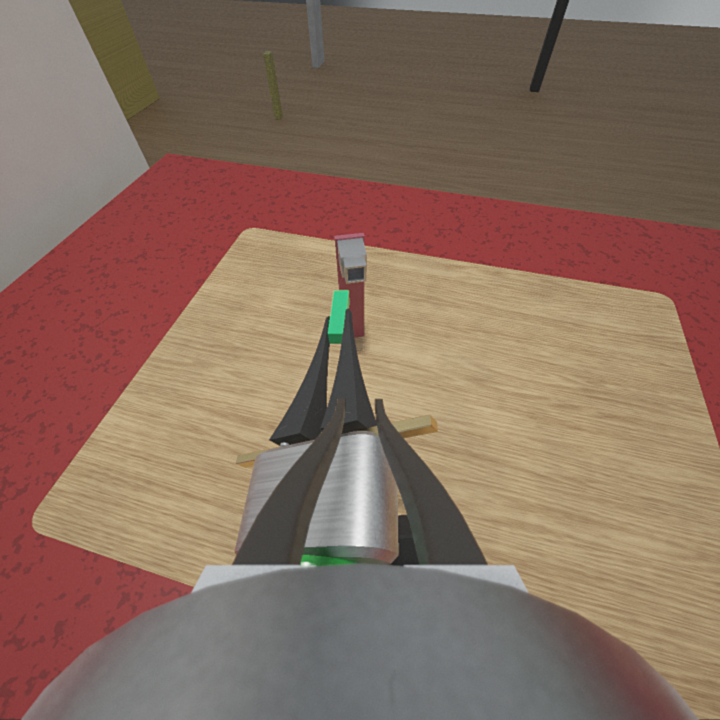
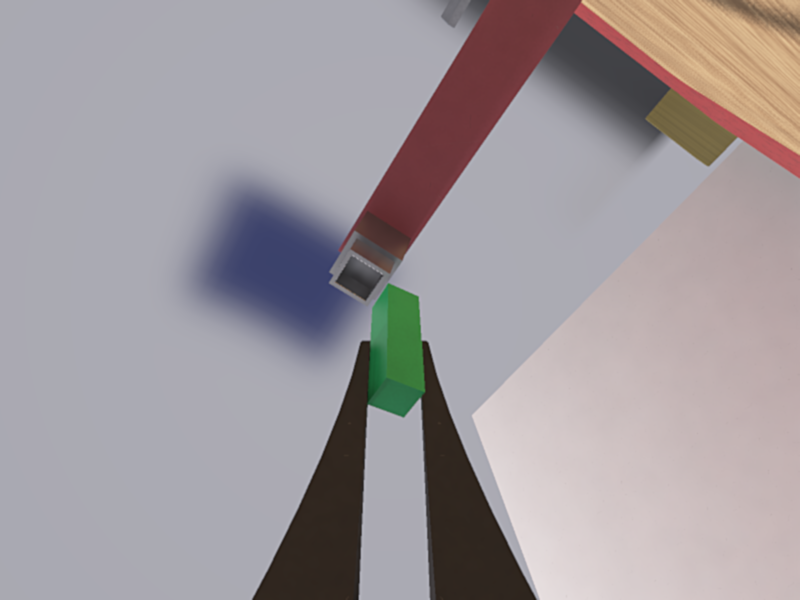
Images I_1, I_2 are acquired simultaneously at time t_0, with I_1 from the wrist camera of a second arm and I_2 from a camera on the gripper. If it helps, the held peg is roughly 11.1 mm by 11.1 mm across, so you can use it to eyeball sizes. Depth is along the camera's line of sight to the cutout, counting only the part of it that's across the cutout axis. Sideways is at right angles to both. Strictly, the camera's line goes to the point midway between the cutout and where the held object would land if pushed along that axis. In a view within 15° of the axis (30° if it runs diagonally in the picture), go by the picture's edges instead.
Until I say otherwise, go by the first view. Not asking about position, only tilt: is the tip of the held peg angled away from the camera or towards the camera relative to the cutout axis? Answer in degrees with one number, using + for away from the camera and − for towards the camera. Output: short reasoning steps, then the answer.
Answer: Tip at (341, 295)
30 mm back along its center line: (338, 325)
If it were straight, that would be at (347, 325)
The difference has a component of 1.0 px towards the camera
At about 0.92 px/mm, that's 1.0 / 0.92 = 1.1 mm
Its rear end leans asin(1.1 / 30) = 2° that way, so its tip points away from the camera
Answer: 2
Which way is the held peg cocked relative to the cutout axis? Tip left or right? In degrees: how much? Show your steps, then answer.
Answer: Tip at (341, 295)
30 mm back along its center line: (338, 325)
If it were straight, that would be at (347, 325)
The difference has a component of 8.8 px left
At about 1.41 px/mm, that's 8.8 / 1.41 = 6.2 mm
Its rear end leans asin(6.2 / 30) = 12° that way, so its tip points right
Answer: 12° right
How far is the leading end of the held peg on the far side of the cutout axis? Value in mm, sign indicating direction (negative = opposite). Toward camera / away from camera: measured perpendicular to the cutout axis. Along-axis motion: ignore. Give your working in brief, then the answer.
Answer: The first view: tip at (341, 295), cutout at (356, 274)
The second view: tip at (395, 302), cutout at (358, 278)
Let g be the gap along the axis, d the offset away from the first view's camera, and s the offset to the right in the first view
s ≈ -14.0 mm
In the first view it looks 12.8 mm out along the axis: 0.67 g + 0.74 d + 0.03 s = 12.8
In the second view it looks 1.3 mm out along the axis: 0.51 g - 0.86 d + 0.02 s = 1.3
Solving: g = 13.1 mm, d = 6.0 mm
Answer: 6.0
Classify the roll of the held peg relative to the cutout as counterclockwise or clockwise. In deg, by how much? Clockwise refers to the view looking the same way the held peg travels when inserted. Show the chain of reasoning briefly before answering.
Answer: Across its tip, its midline runs from (334, 295) to (349, 295)
Matched to the cutout, that would run from (334, 295) to (349, 296)
So it's rolled about 2° counterclockwise
Answer: 2° counterclockwise
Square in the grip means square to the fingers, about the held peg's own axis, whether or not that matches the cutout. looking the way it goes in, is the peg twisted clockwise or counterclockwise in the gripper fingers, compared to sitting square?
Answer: clockwise
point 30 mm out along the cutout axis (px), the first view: (362, 302)
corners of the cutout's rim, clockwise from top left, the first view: (347, 269), (364, 267), (364, 279), (348, 281)
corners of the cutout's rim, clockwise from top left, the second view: (351, 255), (383, 275), (365, 301), (335, 282)
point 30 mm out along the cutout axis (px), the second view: (335, 324)
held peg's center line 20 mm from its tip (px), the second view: (395, 342)
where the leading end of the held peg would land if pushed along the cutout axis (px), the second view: (402, 283)
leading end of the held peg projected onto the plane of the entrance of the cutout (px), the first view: (339, 284)
